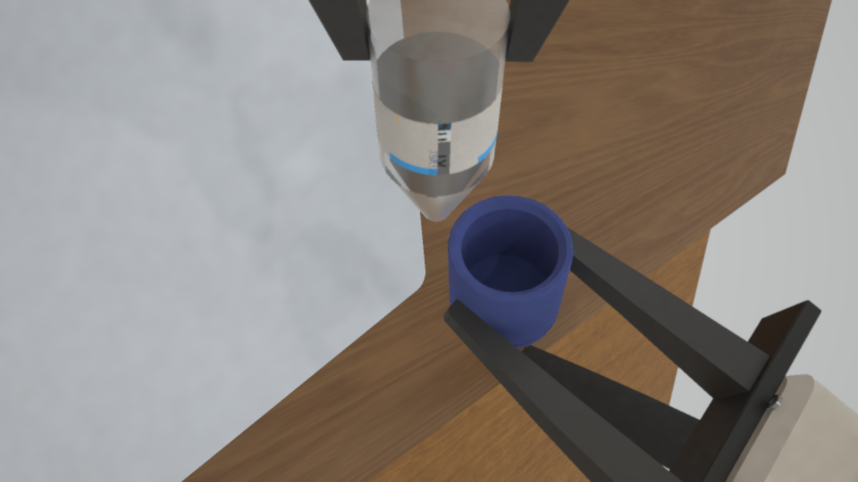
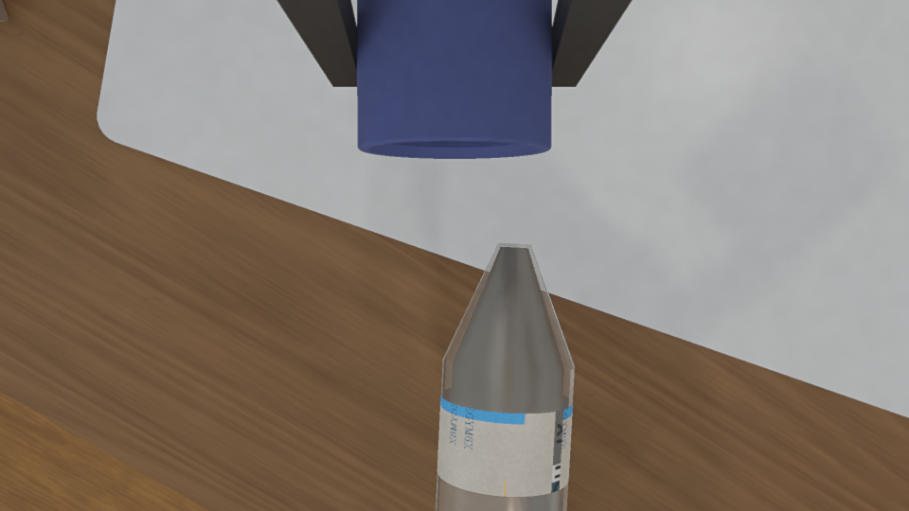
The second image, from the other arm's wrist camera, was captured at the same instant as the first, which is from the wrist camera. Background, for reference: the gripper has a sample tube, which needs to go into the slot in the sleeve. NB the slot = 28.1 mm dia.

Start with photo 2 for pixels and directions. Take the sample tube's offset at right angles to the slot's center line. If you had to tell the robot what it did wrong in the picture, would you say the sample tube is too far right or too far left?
I'd say it's too far right.
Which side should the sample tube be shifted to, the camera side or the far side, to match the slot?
The camera side, 17 mm.
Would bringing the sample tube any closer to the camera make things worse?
No
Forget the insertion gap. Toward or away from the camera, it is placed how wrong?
Too far away from the camera
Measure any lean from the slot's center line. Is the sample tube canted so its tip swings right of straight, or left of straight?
Right
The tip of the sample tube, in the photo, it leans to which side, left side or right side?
right
